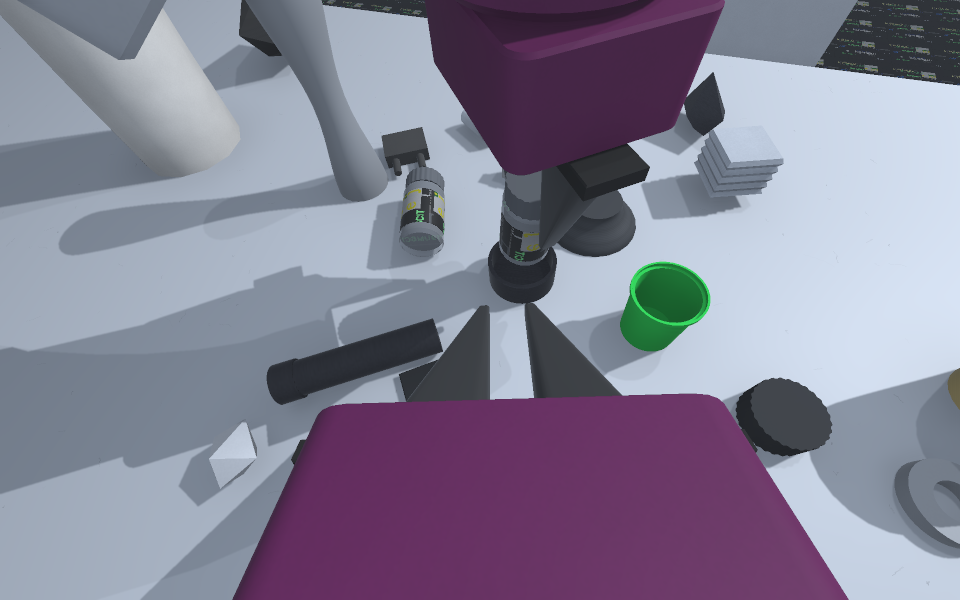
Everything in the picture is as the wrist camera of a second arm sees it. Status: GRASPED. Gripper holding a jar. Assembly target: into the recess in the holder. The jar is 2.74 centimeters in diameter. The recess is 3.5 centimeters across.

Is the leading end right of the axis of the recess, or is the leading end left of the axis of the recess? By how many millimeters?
0.6 mm right
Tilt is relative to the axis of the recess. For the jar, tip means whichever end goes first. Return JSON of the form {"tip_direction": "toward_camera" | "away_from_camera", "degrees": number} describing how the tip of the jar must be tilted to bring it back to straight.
{"tip_direction": "toward_camera", "degrees": 9}
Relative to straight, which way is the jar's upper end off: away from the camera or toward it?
Its upper end is off toward the camera.
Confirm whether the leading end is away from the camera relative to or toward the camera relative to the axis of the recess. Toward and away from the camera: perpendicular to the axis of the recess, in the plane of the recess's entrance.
Away
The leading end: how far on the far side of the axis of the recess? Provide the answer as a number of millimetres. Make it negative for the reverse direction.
2.0
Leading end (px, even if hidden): (523, 245)
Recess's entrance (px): (522, 259)
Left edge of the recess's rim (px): (491, 258)
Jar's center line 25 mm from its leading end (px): (528, 219)
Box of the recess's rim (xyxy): [491, 235, 552, 284]
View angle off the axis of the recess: 37°
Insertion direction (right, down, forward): [0.07, 0.52, 0.85]
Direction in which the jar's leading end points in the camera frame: [0.01, 0.38, 0.93]
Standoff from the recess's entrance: 10.3 mm
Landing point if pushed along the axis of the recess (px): (523, 256)
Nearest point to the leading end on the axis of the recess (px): (522, 248)
